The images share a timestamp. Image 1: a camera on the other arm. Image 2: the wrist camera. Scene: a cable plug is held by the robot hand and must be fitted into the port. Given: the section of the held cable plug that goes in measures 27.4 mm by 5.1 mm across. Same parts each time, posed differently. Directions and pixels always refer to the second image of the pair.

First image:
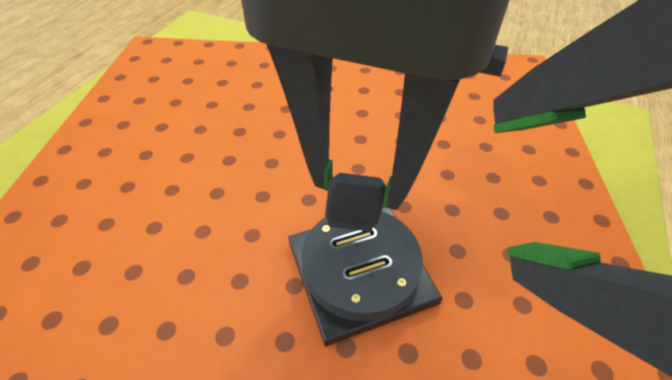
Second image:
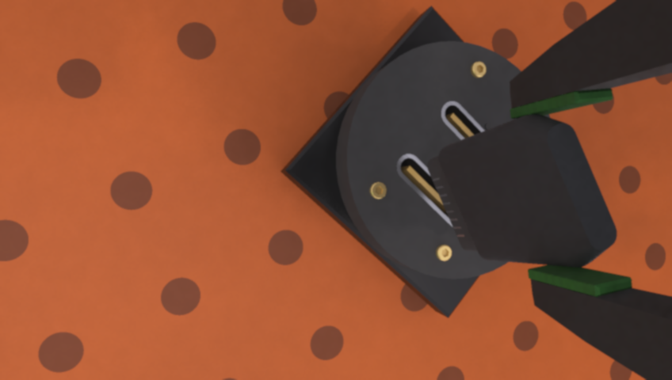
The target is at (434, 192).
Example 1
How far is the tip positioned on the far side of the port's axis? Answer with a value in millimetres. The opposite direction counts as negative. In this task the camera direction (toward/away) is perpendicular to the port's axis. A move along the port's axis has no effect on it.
-0.3

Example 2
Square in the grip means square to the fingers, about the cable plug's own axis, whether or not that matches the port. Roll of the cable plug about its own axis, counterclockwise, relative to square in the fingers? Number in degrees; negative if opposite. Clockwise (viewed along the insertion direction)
+16
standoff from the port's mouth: 9.9 mm

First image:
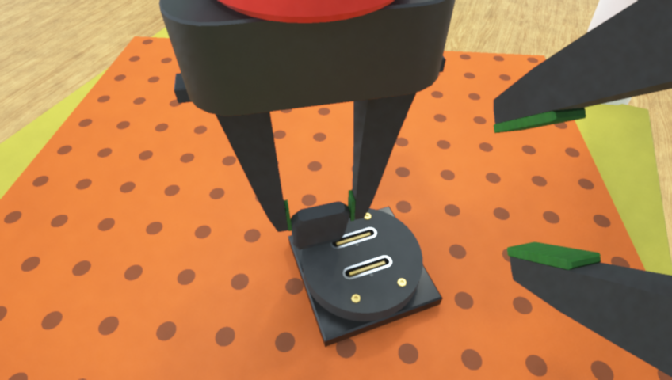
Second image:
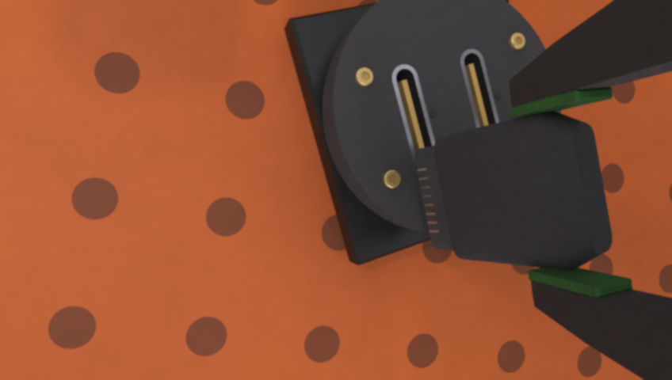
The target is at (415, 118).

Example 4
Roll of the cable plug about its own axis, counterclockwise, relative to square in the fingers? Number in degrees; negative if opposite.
+4
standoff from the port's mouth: 2.5 mm

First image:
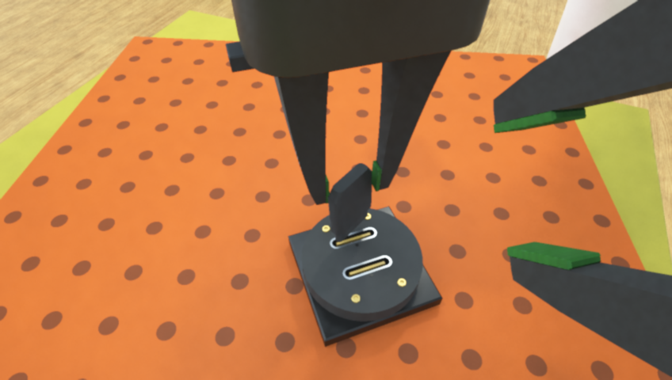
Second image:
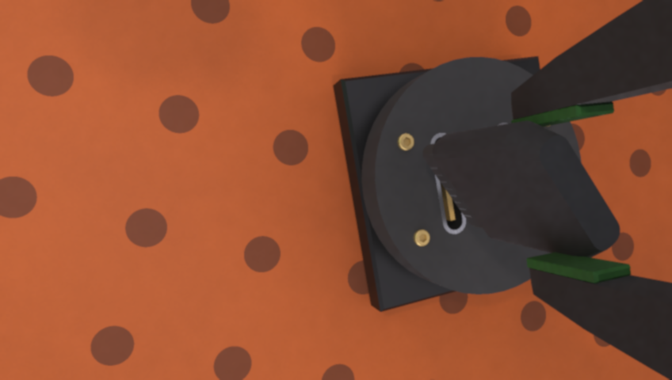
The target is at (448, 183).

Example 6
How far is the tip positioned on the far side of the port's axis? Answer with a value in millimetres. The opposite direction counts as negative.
-3.0

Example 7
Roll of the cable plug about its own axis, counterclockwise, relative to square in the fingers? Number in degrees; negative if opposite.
+31
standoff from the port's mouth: 7.8 mm

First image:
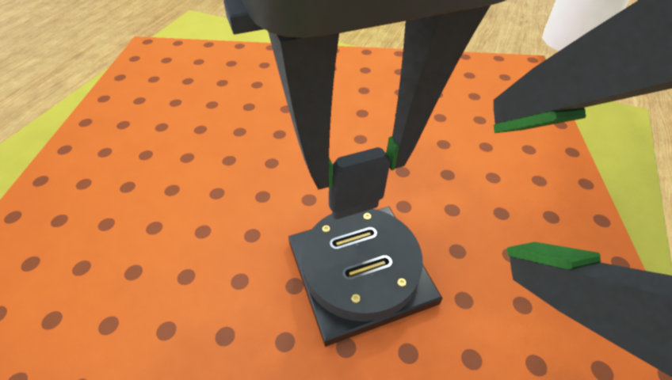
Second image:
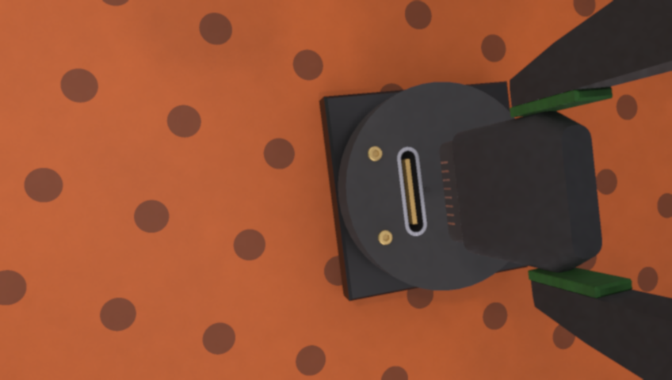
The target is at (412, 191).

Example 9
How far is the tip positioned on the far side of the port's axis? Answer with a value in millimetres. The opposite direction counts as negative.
-0.1

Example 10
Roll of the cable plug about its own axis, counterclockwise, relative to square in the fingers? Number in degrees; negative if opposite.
0
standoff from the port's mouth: 27.6 mm

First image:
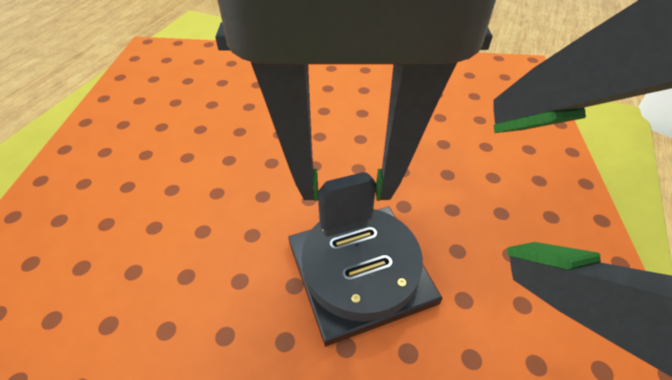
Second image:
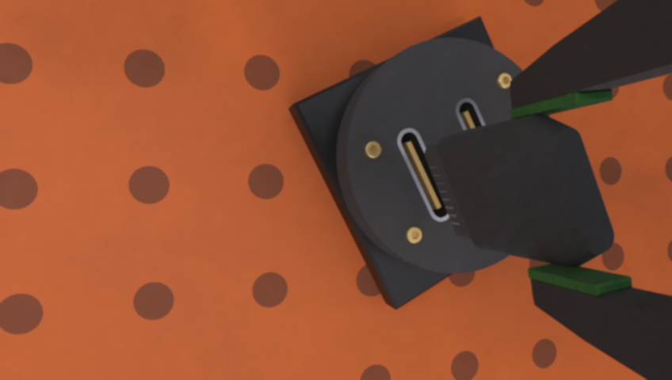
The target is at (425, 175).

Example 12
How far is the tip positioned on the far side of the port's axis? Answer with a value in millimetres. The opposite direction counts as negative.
+0.8

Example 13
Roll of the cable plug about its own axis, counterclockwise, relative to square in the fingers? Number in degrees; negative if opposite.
+17
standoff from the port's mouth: 10.8 mm
